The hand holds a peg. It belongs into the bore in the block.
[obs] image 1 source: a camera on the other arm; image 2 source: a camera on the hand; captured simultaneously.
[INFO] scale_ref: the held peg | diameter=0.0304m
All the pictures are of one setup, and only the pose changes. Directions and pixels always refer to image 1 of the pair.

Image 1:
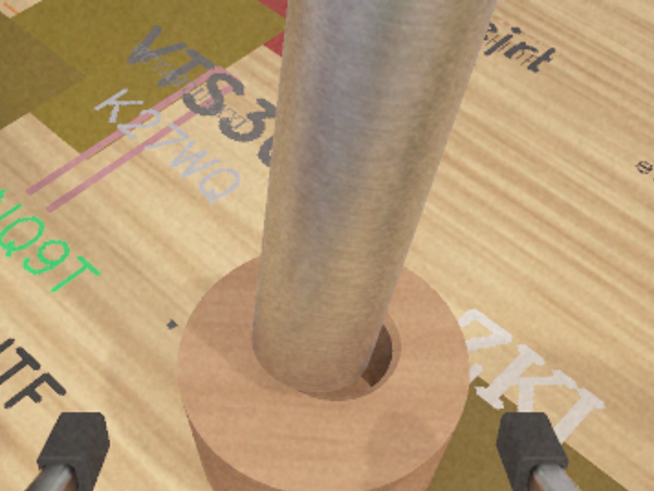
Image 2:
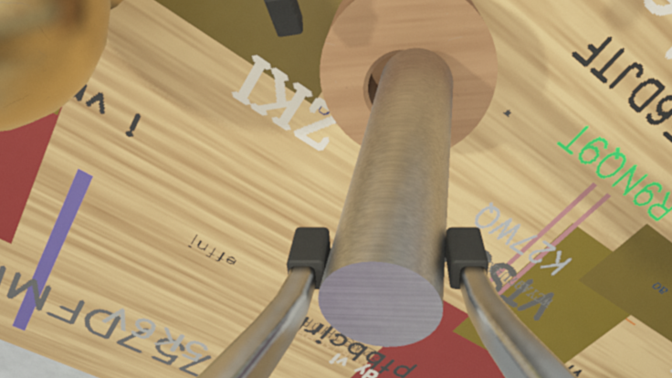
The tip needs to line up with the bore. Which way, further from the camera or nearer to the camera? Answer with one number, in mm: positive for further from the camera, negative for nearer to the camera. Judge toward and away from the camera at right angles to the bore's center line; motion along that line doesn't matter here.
4.8
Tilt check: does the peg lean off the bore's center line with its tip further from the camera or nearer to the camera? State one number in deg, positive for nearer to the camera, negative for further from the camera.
5
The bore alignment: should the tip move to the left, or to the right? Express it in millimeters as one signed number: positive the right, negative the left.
5.9
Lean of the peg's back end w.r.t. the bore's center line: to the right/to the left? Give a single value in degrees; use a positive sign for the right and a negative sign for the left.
7
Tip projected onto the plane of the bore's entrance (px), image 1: (311, 357)

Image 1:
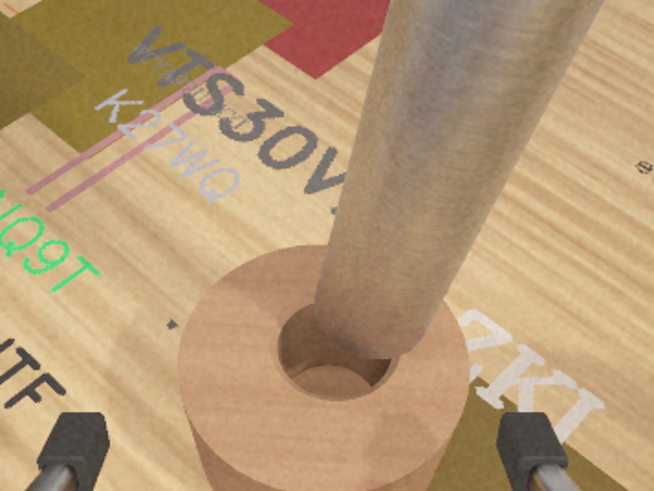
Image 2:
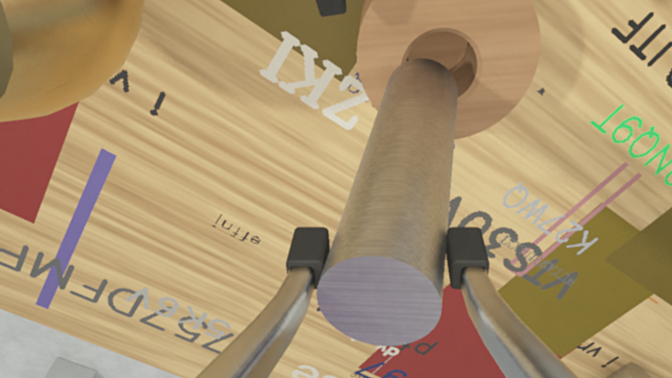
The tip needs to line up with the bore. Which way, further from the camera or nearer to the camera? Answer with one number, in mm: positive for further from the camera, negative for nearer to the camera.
-7.9
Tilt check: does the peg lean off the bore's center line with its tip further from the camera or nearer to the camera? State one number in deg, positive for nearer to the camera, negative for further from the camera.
0
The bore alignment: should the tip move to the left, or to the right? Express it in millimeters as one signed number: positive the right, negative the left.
-8.3
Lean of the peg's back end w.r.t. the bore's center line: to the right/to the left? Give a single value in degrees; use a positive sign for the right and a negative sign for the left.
7
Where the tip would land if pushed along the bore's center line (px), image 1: (369, 322)

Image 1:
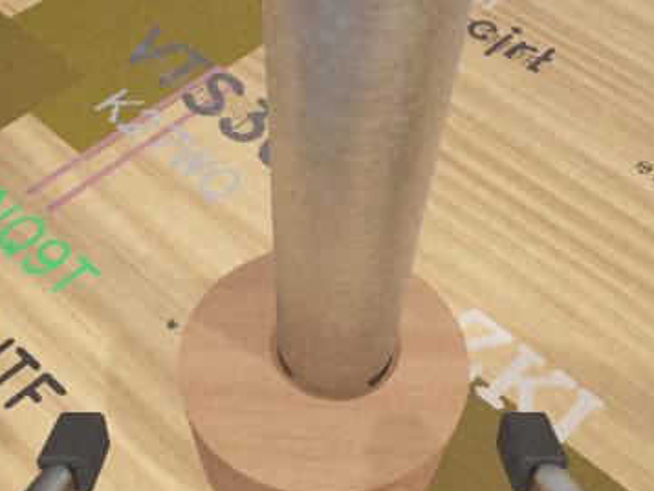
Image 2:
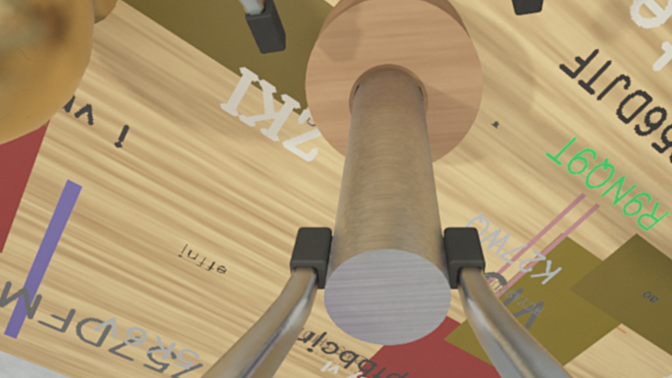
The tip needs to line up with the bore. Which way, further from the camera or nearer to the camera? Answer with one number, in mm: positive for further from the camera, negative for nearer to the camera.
0.0
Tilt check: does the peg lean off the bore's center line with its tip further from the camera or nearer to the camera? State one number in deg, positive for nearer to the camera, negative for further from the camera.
0
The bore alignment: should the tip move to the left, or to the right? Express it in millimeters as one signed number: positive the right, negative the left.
0.0
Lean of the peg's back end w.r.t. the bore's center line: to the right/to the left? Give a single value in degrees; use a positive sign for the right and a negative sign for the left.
0
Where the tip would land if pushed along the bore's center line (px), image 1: (335, 343)

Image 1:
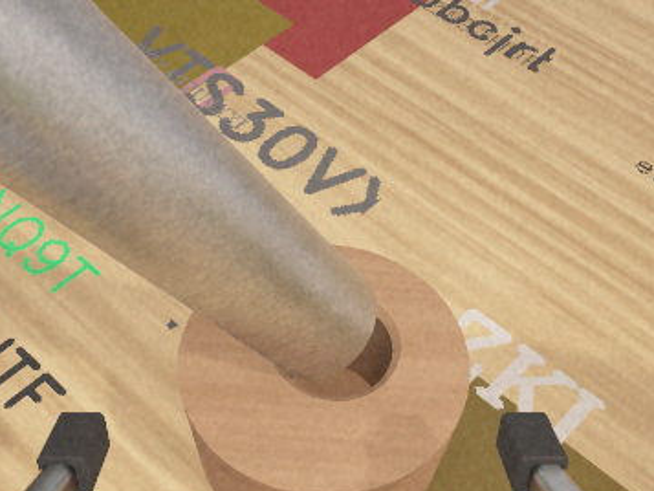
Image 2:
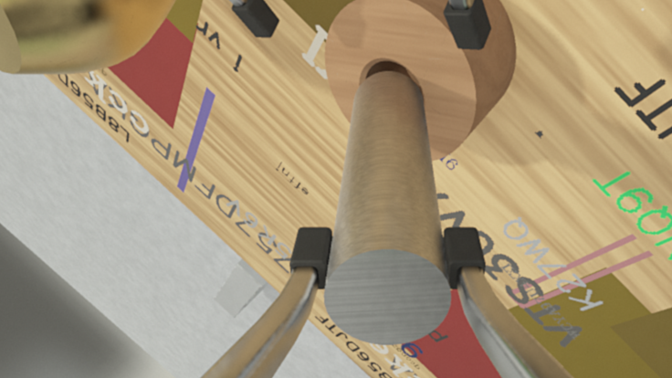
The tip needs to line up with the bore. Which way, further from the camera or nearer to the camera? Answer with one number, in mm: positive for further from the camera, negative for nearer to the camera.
0.0
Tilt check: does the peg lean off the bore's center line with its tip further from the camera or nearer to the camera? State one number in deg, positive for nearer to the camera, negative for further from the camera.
-9
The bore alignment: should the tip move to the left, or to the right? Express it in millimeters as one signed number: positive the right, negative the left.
3.6
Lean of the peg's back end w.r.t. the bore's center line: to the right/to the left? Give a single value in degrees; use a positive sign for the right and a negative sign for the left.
-32
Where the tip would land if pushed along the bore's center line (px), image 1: (321, 342)
